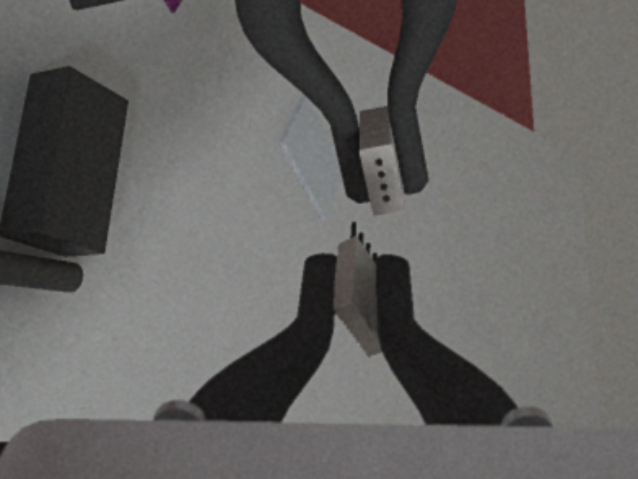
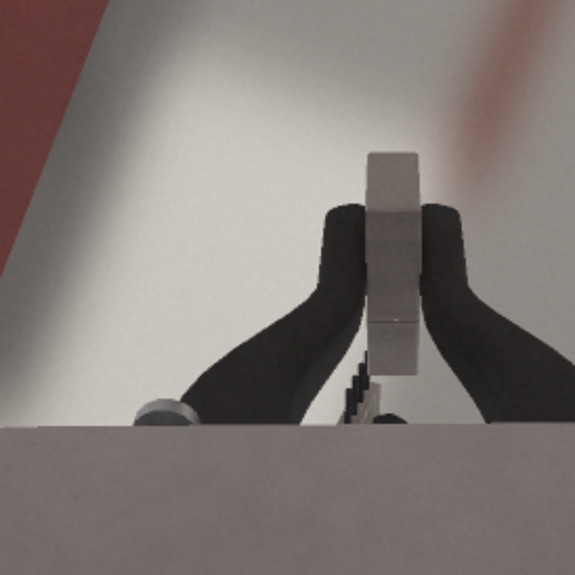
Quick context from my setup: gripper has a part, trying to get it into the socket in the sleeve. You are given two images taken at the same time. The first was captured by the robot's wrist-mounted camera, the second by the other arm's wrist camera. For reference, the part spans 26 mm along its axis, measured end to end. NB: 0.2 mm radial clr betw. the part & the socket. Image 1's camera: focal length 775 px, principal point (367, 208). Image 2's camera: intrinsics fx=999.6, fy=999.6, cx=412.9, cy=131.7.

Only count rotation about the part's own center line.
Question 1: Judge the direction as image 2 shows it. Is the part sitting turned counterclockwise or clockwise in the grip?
Clockwise
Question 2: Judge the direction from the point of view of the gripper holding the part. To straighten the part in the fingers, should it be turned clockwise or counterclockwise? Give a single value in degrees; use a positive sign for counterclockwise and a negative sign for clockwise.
-31.2
